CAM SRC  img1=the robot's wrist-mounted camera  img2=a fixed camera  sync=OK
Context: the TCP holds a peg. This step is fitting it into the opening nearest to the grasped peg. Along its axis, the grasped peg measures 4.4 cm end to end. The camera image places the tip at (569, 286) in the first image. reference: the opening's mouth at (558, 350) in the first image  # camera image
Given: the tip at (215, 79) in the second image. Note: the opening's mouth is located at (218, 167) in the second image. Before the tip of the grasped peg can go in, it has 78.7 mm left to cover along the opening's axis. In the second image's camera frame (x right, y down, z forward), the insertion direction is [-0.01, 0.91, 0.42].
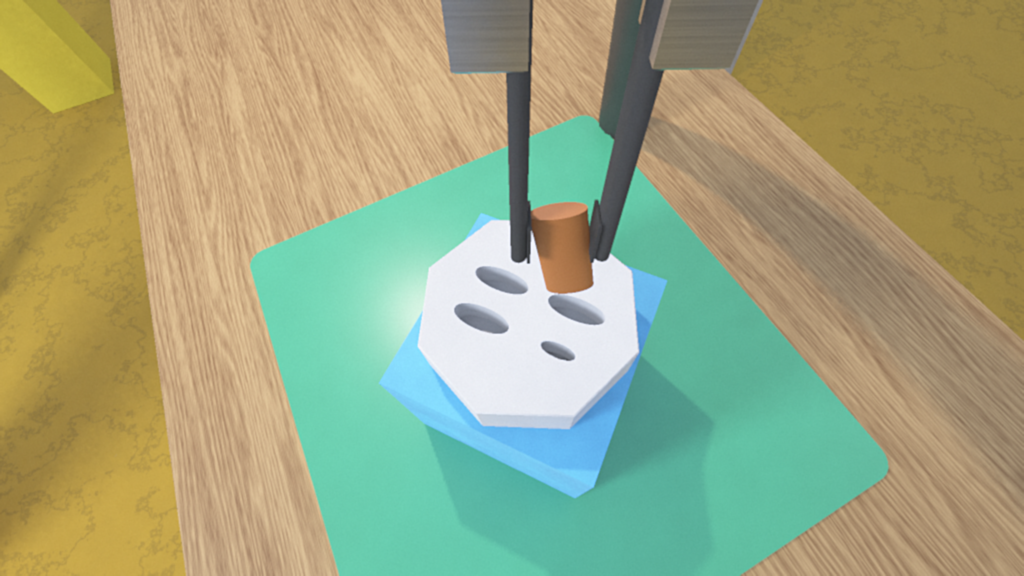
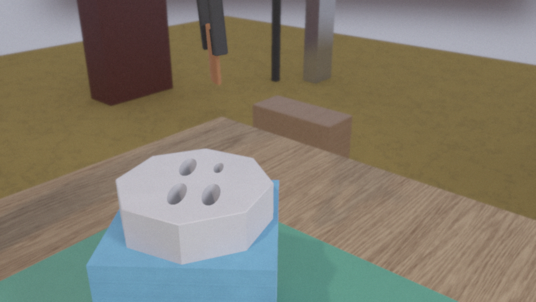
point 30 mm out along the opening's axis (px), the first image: (560, 330)
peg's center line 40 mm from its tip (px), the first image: (558, 219)
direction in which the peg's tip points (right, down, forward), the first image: [0.19, 0.53, 0.83]
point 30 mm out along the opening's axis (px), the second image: (217, 135)
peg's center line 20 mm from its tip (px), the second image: (213, 57)
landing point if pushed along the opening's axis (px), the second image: (219, 166)
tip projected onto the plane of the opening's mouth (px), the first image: (560, 352)

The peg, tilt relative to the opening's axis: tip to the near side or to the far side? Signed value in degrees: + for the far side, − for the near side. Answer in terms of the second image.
10

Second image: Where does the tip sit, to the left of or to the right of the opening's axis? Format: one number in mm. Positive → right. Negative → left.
1

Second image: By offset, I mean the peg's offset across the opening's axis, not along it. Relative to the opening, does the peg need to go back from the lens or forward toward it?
Forward toward the lens, 1 mm.

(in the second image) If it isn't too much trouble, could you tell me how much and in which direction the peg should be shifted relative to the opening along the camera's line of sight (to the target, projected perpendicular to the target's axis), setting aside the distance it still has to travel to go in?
1 mm toward the camera

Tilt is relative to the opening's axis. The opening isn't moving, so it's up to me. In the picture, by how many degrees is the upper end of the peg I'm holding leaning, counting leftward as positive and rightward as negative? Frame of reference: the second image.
3°

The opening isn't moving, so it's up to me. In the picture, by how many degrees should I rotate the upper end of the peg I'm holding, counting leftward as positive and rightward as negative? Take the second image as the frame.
-3°

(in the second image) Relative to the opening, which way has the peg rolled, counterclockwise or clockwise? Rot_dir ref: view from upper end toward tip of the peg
counterclockwise

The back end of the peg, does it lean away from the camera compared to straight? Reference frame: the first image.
Yes

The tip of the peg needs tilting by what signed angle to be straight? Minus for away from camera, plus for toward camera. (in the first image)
-4°

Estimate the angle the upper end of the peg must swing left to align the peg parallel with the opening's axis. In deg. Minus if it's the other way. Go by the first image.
-9

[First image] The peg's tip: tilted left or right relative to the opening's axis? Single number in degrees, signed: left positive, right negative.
-9
